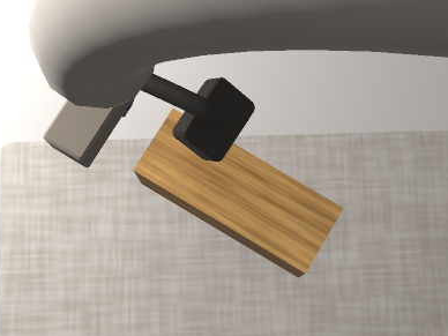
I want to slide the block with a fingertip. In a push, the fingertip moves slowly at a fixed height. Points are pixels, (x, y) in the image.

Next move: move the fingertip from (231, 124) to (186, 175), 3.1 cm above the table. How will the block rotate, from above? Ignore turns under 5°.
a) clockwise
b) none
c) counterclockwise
c
